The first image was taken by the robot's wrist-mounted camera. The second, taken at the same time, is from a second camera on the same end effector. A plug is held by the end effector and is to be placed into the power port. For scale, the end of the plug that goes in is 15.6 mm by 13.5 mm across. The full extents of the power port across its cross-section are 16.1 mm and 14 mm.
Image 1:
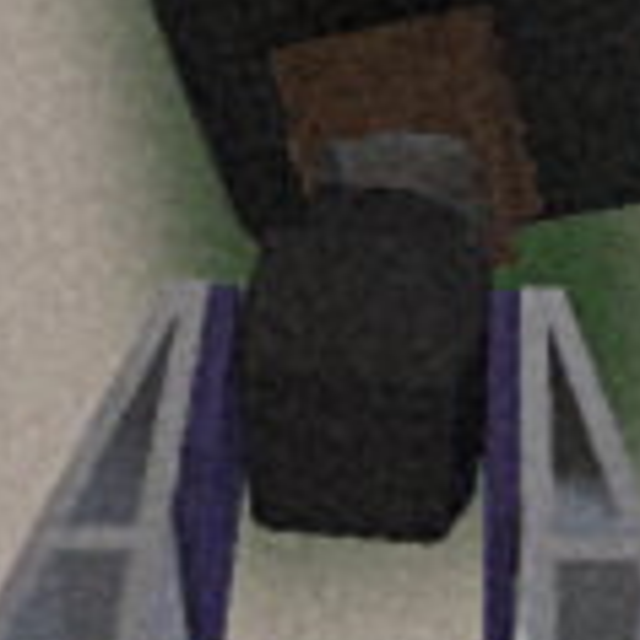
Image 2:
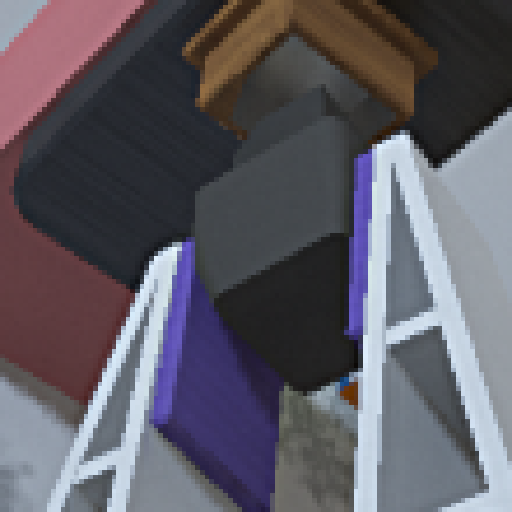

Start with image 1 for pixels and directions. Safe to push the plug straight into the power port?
No. Swing the plug's tail end 5° right, pivoting on its tip. Turn it 15° counterclockwise, as seen from its tail end. Shift the plug 1 mm right and 1 mm to the far side. Then slide it straight in.
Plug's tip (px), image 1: (393, 259)
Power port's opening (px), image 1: (405, 204)
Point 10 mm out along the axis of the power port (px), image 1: (401, 271)
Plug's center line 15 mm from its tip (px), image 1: (368, 365)
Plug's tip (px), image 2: (310, 160)
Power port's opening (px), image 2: (305, 112)
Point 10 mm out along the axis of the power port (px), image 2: (301, 164)
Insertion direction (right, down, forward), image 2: [0.00, -0.68, 0.73]
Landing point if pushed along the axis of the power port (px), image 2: (314, 113)
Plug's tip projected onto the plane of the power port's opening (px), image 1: (397, 199)
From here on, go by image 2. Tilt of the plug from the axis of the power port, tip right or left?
Left
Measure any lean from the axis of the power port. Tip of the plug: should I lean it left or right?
Right.
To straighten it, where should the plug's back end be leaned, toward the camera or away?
It should be leaned away from the camera.
